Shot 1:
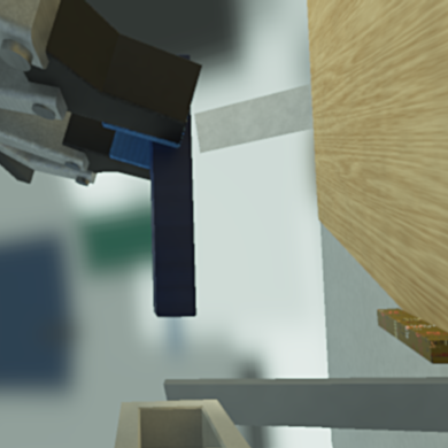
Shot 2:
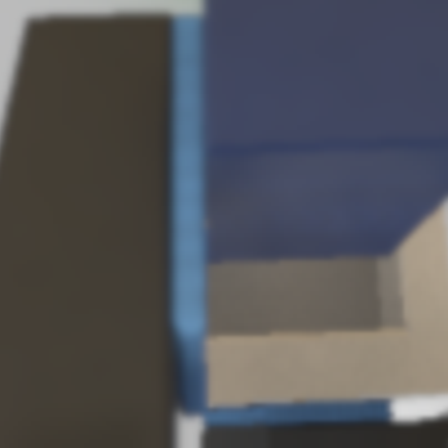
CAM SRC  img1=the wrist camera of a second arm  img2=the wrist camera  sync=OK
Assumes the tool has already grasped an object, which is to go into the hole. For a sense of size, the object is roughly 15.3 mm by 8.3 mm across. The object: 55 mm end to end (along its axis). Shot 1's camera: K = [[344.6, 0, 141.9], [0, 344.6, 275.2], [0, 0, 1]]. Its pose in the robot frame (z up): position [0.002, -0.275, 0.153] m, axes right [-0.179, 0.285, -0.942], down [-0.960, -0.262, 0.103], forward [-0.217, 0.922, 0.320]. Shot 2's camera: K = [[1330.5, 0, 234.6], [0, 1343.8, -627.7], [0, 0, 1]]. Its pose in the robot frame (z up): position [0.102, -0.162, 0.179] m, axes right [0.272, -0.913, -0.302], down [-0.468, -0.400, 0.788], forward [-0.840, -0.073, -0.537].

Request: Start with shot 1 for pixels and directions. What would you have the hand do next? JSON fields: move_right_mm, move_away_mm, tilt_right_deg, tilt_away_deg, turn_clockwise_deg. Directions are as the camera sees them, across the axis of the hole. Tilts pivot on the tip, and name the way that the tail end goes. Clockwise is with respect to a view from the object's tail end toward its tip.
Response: {"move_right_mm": 0.0, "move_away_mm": 0.0, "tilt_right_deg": 0, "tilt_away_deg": 0, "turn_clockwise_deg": 0}
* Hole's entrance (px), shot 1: [175, 424]
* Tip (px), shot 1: [172, 314]
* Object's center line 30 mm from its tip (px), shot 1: [169, 183]
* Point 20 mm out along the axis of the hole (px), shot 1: [173, 334]
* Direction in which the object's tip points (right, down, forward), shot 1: [0.02, 1.00, -0.04]
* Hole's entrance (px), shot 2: [283, 235]
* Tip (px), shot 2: [295, 201]
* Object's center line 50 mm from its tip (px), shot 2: [340, 78]
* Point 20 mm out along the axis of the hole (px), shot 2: [292, 208]
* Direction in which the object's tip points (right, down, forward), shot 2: [-0.01, 0.62, 0.78]
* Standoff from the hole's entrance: 24 mm
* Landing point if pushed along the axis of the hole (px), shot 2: [283, 235]
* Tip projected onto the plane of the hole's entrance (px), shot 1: [175, 424]
